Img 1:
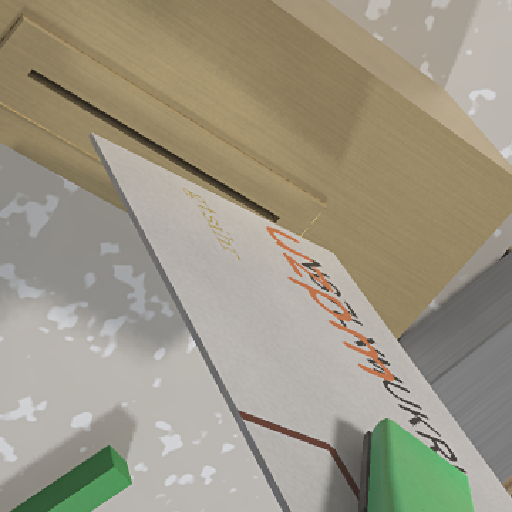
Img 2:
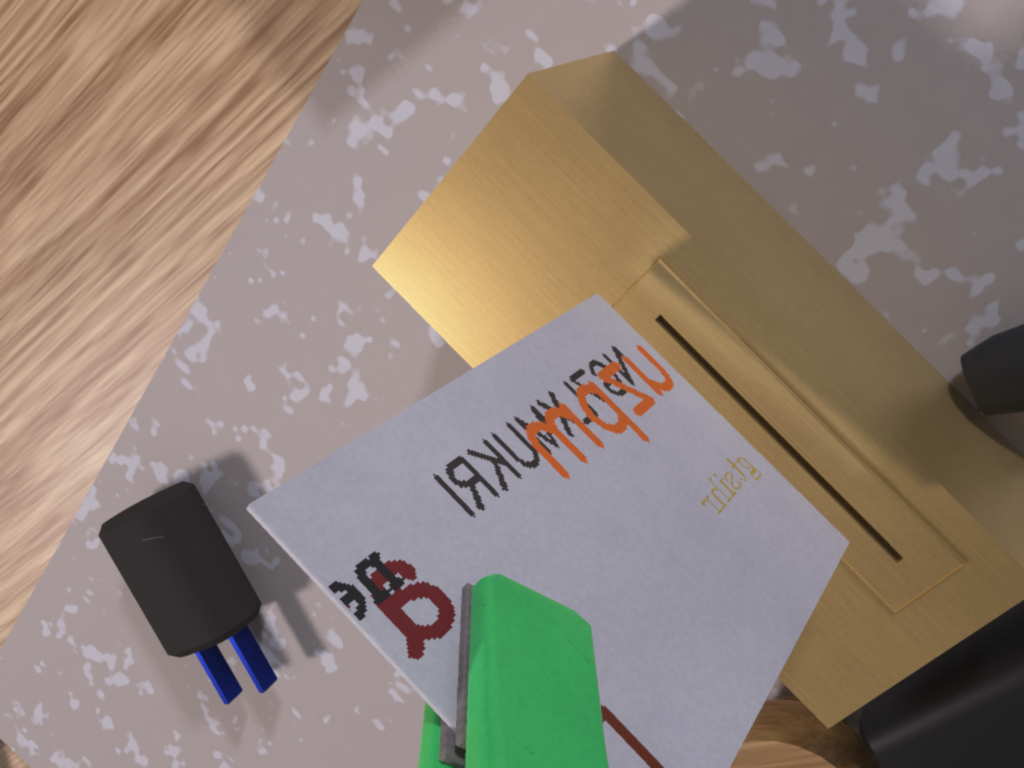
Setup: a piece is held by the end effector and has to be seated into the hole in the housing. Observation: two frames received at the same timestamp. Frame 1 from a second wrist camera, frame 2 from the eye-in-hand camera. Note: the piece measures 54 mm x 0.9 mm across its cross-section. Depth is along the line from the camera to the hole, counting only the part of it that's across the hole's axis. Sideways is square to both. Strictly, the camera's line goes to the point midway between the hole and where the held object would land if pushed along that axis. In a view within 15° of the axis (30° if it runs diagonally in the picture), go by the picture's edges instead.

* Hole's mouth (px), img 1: (162, 151)
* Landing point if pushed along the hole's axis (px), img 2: (732, 398)
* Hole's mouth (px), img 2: (778, 438)
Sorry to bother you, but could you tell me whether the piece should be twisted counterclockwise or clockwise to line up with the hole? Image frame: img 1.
Clockwise
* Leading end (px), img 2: (719, 416)
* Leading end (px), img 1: (219, 198)
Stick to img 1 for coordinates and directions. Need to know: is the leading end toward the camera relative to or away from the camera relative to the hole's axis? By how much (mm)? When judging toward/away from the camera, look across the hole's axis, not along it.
Away, 7.9 mm
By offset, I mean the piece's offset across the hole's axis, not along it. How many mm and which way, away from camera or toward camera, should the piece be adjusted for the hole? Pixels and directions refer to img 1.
7.9 mm toward the camera.
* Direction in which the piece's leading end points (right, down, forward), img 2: [0.45, -0.30, 0.84]
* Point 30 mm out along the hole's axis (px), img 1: (203, 247)
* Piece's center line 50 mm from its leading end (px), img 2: (590, 552)
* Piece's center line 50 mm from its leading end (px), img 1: (336, 382)
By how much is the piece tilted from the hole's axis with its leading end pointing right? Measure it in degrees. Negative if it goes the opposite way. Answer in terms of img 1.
-4
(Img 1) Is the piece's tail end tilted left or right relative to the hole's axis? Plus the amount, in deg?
Right, 4 deg
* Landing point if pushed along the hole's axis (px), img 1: (207, 173)
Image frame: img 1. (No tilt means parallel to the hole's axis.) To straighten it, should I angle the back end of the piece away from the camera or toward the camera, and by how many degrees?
Toward the camera, 2 degrees
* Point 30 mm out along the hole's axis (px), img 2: (736, 516)
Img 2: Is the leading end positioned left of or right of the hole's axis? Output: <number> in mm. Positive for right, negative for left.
-9.4
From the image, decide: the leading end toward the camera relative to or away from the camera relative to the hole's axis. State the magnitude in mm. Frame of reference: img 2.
Toward, 2.0 mm
